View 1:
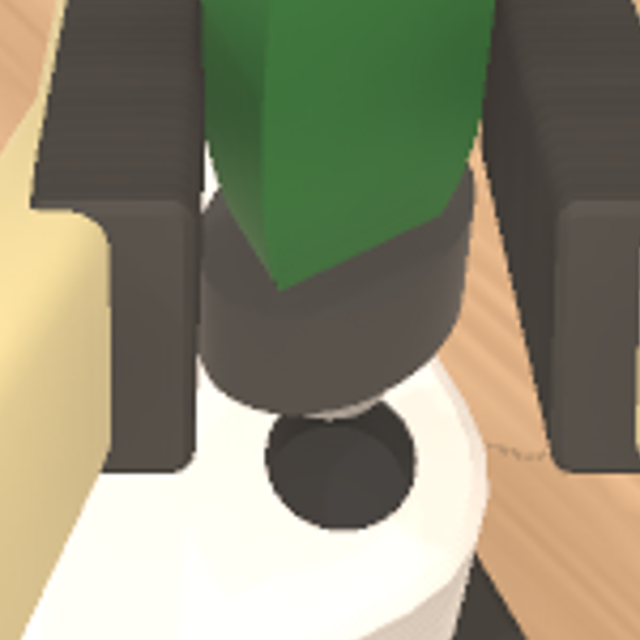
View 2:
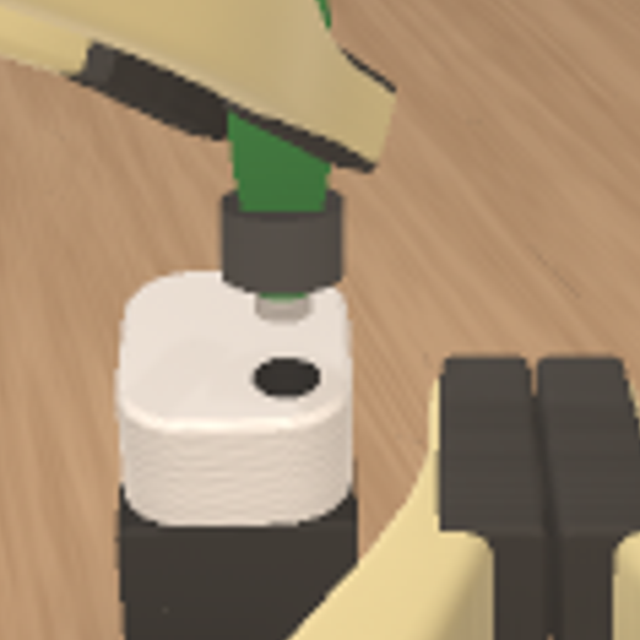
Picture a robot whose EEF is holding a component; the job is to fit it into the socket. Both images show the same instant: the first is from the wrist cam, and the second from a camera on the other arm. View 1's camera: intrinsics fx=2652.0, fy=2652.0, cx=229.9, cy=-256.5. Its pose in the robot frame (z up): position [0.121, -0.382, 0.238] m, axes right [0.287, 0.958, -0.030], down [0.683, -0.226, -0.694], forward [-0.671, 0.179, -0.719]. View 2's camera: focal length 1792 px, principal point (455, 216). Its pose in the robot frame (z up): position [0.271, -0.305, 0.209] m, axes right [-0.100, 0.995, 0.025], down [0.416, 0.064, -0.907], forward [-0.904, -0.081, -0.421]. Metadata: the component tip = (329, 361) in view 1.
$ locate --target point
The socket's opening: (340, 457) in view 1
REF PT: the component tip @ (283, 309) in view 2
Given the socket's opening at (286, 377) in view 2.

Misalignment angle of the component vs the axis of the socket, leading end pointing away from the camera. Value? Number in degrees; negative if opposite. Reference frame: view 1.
-3

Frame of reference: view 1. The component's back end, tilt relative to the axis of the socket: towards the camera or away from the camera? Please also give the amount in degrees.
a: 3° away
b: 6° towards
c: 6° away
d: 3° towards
a

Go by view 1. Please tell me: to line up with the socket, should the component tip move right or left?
Right

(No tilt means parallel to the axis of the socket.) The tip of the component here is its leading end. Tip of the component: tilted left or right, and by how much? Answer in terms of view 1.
Right by 2°

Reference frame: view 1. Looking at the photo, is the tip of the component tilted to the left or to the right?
To the right.

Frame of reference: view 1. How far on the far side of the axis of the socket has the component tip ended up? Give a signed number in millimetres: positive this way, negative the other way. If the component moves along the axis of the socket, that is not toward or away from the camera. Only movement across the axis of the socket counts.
1.9

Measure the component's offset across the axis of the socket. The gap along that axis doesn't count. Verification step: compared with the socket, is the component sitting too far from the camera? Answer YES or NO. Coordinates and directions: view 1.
YES
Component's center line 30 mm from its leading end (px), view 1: (341, 113)
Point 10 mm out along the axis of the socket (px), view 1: (349, 397)
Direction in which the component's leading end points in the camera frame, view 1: [0.00, 0.66, 0.75]
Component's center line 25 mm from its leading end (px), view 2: (281, 163)
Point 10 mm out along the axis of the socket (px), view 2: (285, 324)
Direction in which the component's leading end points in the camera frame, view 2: [-0.03, 0.89, 0.46]
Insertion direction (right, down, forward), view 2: [-0.04, 0.85, 0.52]
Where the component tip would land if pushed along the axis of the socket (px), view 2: (284, 368)
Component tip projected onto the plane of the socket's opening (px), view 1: (321, 429)

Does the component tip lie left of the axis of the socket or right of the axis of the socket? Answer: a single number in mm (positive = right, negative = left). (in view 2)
-0.2

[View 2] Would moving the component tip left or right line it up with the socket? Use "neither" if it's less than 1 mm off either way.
neither
